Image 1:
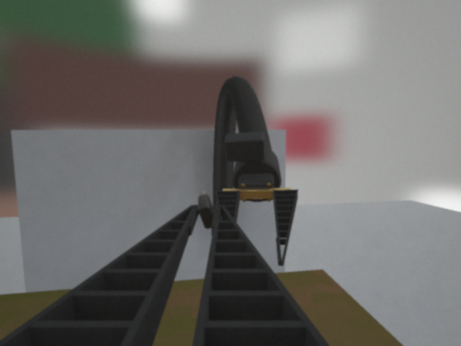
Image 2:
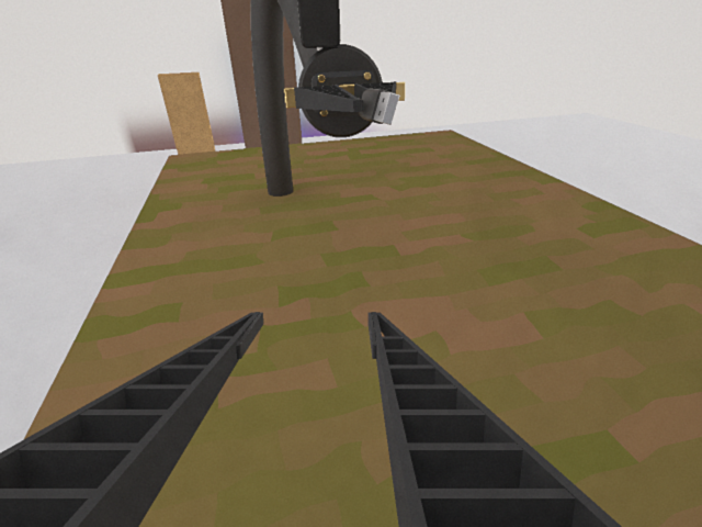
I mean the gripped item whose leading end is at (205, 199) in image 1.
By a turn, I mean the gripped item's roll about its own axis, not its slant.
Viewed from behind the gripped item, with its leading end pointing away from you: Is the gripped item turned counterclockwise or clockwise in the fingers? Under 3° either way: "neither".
counterclockwise
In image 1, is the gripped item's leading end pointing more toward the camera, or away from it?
away
